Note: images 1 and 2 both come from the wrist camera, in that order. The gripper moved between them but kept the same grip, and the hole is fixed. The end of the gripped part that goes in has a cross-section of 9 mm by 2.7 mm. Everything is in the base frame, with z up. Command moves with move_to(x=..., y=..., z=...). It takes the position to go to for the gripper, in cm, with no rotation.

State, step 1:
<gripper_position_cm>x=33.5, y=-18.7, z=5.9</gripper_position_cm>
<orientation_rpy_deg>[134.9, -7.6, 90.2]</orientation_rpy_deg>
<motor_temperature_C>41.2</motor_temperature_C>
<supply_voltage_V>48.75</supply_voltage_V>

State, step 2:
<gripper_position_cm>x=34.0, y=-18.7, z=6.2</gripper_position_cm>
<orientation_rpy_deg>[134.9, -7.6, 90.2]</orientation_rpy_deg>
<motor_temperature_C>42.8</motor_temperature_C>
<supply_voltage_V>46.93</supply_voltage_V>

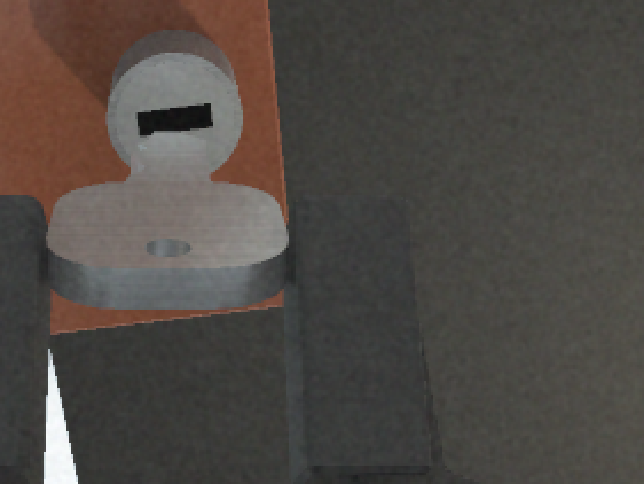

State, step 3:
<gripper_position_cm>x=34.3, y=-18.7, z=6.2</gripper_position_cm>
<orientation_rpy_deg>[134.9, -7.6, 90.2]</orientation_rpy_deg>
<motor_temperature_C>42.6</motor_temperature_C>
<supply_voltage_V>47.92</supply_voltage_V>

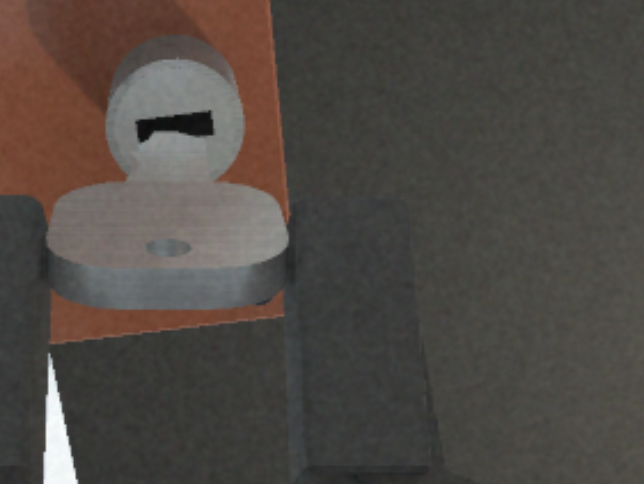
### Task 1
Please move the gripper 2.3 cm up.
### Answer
move_to(x=34.3, y=-18.7, z=8.5)
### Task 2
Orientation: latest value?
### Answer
[134.9, -7.6, 90.2]
